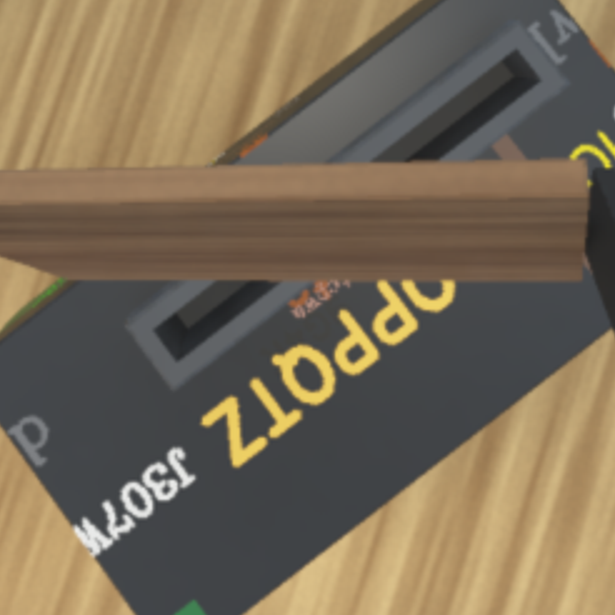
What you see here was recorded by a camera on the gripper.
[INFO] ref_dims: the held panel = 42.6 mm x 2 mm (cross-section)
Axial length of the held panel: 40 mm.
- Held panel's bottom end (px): (314, 268)
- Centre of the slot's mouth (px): (347, 205)
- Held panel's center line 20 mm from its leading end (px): (266, 233)
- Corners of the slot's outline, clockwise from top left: (152, 329), (516, 48), (542, 80), (176, 363)
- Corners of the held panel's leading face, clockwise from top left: (71, 256), (579, 254), (581, 281), (69, 280)
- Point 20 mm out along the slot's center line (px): (359, 234)
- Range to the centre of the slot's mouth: 13.6 cm
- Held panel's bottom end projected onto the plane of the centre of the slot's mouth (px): (309, 236)
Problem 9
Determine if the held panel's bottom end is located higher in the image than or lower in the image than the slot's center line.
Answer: Lower
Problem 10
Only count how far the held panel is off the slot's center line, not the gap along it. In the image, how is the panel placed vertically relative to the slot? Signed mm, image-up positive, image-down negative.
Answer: -3.0 mm
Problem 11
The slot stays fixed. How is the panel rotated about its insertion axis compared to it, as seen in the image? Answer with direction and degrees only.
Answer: clockwise 37 degrees
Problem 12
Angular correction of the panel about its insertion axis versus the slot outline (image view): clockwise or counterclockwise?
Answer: counterclockwise
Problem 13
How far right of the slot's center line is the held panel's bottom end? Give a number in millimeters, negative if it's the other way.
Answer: -3.7
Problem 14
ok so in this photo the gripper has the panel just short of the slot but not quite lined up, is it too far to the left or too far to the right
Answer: too far to the left
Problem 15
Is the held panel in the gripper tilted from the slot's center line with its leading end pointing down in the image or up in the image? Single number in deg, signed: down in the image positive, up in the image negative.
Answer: 16
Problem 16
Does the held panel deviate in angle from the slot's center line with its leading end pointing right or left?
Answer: Right
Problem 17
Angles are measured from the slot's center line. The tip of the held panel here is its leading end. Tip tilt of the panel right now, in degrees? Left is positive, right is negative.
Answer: -11°
